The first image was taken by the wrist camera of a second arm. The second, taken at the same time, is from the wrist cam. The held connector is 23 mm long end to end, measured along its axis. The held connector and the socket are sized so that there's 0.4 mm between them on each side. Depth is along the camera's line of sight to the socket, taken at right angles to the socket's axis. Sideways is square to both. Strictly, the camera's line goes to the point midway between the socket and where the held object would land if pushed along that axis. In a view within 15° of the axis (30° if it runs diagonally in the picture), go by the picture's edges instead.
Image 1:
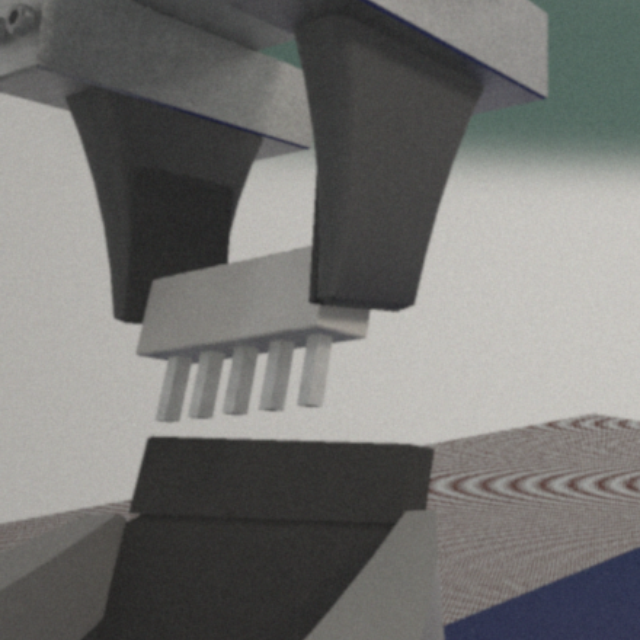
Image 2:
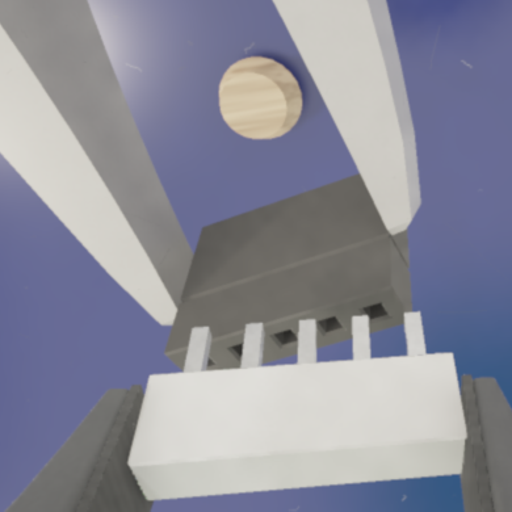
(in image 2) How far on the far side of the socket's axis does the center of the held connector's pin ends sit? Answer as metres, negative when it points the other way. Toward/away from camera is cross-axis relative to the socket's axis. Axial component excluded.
-0.0084

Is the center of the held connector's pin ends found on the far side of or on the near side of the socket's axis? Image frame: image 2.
Near side

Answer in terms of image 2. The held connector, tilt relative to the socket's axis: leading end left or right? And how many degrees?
3 deg left

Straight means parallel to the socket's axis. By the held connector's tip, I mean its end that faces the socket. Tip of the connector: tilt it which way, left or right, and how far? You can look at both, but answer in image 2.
3° to the right

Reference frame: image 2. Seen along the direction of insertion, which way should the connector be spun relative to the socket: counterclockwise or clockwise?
It should be spun counterclockwise.

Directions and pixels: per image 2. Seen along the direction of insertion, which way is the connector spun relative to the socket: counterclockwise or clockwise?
It's spun clockwise.

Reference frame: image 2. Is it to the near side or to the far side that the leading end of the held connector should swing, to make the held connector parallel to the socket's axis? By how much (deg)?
1 deg to the near side

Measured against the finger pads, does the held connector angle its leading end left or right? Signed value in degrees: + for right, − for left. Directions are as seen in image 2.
-3
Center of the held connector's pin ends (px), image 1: (234, 414)
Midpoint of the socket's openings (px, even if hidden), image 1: (295, 442)
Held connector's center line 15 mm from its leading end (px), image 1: (252, 318)
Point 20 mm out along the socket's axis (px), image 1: (319, 317)
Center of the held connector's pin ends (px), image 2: (308, 325)
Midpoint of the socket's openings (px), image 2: (286, 339)
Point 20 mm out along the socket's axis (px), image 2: (271, 453)
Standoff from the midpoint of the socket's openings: 0.0035 m
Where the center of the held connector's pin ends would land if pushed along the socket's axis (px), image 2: (309, 307)
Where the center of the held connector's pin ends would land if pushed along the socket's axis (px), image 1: (229, 437)

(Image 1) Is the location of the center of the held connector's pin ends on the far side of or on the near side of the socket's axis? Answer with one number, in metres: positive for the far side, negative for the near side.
-0.0009

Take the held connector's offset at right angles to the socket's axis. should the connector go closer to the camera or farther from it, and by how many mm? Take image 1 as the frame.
farther from the camera, 0.9 mm

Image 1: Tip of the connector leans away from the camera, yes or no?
No
